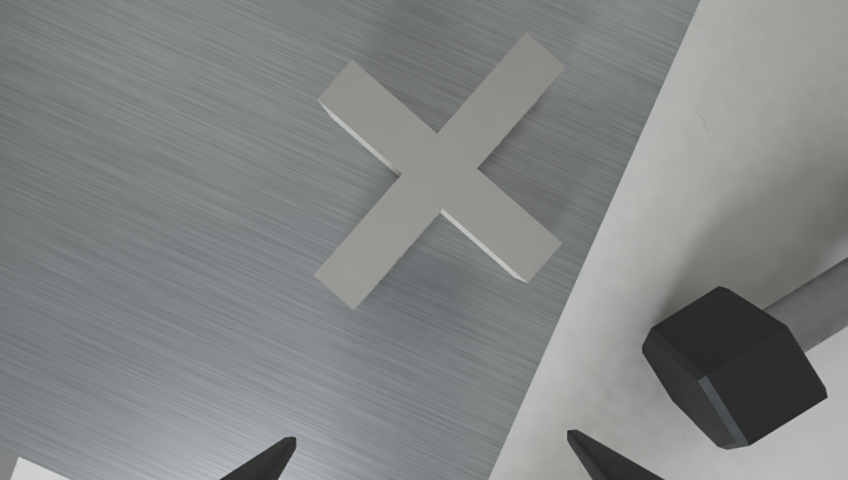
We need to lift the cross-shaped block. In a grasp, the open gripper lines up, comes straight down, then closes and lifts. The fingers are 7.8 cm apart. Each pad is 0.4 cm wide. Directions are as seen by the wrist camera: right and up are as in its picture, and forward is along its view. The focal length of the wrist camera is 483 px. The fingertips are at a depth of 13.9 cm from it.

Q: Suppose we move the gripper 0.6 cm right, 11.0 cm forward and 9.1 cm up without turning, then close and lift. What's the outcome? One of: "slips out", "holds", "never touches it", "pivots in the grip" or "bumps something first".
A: holds

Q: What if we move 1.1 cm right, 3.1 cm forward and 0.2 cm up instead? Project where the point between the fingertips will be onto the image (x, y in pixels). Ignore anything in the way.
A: (460, 397)

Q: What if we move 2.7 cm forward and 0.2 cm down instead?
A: (430, 411)
